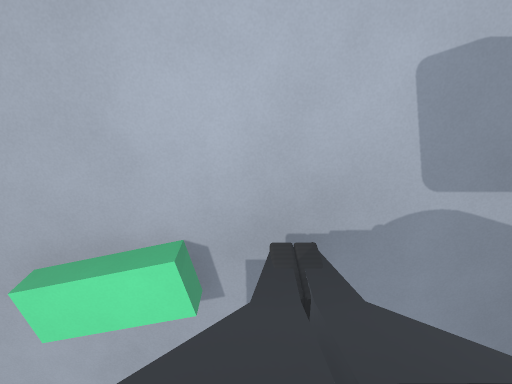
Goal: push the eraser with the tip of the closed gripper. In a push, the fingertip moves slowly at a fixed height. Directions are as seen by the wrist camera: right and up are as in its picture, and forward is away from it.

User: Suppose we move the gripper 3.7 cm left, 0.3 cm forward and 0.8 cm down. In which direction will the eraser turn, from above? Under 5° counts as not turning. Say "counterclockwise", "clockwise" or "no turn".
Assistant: no turn
